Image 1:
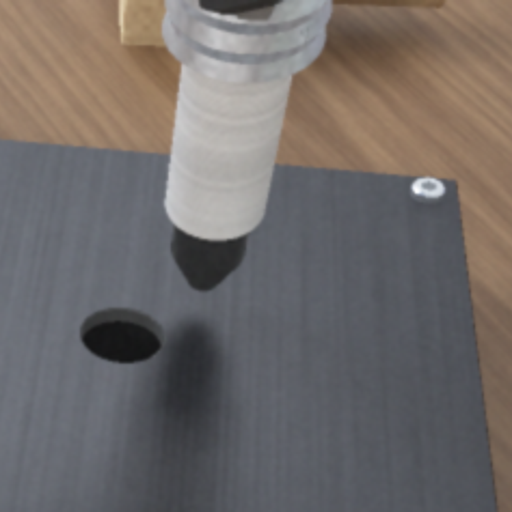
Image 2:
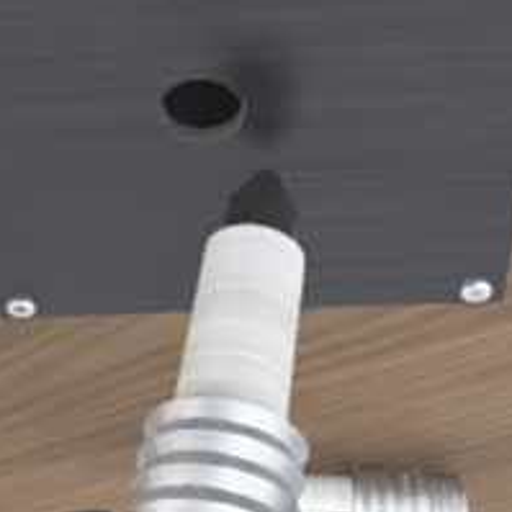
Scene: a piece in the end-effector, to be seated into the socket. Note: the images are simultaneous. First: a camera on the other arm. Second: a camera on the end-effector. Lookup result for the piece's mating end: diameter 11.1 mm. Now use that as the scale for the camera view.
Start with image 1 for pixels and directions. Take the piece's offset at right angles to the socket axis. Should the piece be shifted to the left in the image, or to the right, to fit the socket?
It should be shifted to the left.
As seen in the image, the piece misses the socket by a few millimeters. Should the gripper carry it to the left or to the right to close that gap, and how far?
To the left, 10.8 mm
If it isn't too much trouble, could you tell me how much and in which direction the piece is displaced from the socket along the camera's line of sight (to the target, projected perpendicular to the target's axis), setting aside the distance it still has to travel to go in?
9.5 mm away from the camera
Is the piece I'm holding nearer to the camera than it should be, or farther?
It's farther than it should be.
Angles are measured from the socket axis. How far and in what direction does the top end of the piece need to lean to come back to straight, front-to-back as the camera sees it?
7.7° away from the camera
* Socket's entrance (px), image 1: (122, 334)
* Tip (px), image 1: (202, 280)
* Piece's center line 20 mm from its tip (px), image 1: (219, 177)
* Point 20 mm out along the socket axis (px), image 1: (136, 224)
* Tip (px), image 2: (267, 180)
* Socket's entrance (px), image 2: (201, 111)
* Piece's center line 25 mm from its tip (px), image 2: (245, 315)
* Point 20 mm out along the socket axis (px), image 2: (196, 214)
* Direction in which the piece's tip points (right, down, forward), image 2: [0.17, -0.69, 0.71]
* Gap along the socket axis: 4.6 mm
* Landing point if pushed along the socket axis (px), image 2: (266, 158)
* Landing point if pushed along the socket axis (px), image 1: (198, 304)
